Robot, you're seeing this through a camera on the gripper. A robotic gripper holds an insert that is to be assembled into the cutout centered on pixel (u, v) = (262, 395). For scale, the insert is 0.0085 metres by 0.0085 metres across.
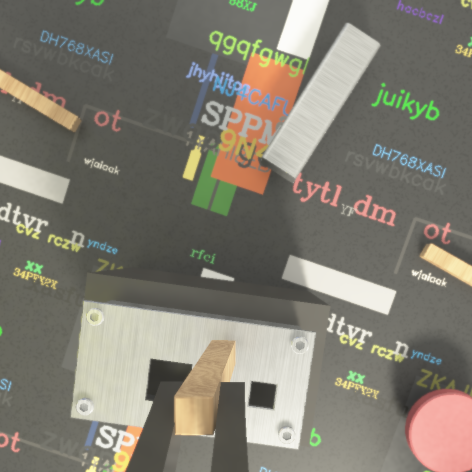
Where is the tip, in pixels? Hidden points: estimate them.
(223, 351)
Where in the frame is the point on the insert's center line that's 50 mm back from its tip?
(209, 382)
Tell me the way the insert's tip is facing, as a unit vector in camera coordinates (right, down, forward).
[0.05, -0.08, 1.00]
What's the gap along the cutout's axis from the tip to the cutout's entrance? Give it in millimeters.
Unclear from nearly end-on: roughly 9 to 32 mm. A look from the side would help.
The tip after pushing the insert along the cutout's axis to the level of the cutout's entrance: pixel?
(225, 346)
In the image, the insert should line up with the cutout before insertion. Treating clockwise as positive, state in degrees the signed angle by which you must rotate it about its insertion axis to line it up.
+8°
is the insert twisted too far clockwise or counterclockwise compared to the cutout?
counterclockwise
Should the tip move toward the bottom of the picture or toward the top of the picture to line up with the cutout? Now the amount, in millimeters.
Down, 19.0 mm
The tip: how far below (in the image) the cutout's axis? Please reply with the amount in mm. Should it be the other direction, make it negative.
-19.0
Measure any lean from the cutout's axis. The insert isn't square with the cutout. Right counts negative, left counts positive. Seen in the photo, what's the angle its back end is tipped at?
2°
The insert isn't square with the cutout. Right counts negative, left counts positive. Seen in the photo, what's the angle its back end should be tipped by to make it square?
-2°
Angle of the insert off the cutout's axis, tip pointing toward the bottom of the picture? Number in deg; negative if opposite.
0
